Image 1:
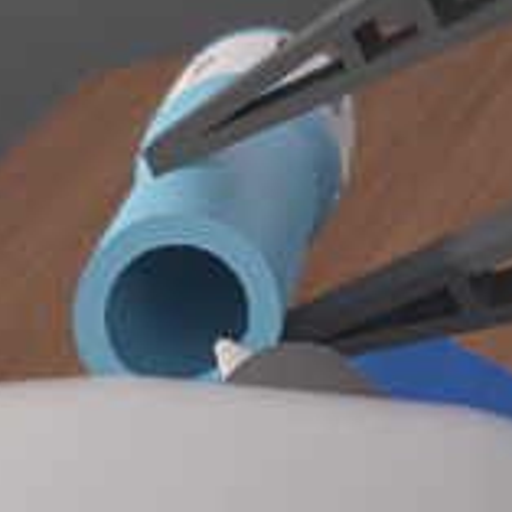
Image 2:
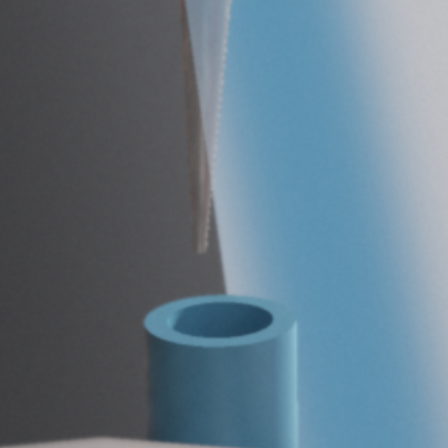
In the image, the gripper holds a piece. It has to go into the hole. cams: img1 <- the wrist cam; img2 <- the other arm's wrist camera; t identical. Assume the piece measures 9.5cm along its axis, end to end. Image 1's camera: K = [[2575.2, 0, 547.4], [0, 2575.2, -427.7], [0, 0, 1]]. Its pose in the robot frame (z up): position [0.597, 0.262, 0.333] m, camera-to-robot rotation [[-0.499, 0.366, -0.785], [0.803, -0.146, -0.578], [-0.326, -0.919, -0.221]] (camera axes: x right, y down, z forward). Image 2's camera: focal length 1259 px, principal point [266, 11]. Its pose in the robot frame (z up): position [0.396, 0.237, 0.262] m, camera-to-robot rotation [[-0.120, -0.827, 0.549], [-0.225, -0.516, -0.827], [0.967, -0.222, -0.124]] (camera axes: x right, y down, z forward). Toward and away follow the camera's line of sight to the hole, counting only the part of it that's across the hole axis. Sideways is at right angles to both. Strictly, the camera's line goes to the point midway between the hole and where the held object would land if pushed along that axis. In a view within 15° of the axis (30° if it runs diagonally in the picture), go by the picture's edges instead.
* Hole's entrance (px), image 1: [177, 316]
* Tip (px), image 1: [224, 347]
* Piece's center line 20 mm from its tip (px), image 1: [249, 378]
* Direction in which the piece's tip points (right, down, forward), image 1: [-0.22, 0.16, 0.96]
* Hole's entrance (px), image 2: [220, 319]
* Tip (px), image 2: [199, 250]
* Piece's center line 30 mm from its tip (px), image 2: [205, 19]
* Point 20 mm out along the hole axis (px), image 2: [217, 163]
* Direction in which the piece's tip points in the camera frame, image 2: [-0.04, 0.94, 0.34]
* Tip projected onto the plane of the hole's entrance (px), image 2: [200, 333]
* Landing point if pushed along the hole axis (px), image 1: [236, 314]

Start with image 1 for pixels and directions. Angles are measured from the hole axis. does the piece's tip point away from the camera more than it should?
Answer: yes

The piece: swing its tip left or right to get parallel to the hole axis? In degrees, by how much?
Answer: Right, 8°

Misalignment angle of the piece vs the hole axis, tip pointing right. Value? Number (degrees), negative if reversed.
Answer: -8

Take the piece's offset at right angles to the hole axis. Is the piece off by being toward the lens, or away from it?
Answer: Toward the lens, 2 mm.

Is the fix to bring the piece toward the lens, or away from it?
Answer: Away from the lens, 2 mm.
